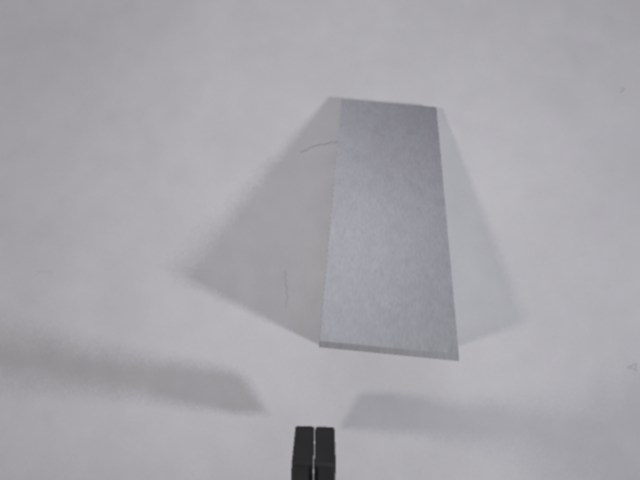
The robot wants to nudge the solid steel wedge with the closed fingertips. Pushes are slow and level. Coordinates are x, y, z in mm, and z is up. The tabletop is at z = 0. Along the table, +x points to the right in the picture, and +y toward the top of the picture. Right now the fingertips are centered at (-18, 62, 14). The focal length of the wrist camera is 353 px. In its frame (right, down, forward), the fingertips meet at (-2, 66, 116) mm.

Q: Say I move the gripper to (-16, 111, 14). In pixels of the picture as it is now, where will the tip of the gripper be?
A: (321, 291)

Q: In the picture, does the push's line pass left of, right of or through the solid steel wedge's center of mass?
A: Left of it

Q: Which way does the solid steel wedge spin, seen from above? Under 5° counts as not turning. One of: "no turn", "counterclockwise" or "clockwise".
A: clockwise
